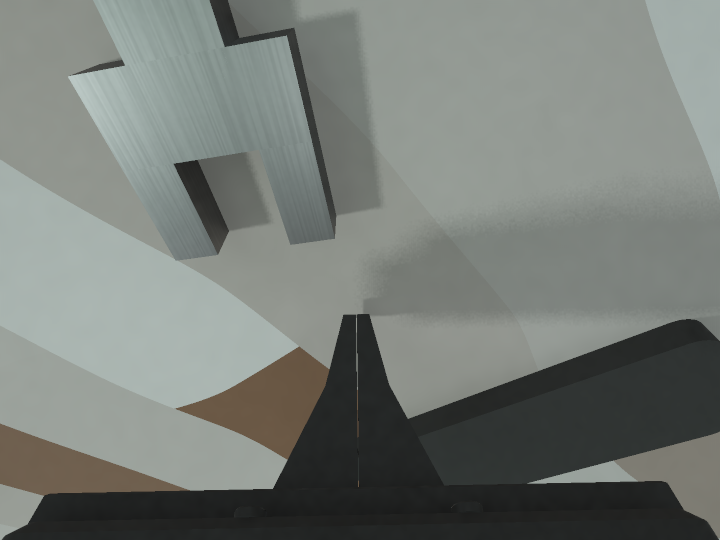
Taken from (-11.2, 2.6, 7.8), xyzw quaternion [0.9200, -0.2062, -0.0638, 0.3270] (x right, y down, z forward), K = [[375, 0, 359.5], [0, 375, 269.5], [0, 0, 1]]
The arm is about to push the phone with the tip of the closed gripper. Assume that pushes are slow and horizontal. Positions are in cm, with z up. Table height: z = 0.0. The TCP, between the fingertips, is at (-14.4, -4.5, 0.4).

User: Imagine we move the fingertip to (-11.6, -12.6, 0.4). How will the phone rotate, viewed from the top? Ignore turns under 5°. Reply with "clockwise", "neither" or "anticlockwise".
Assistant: neither
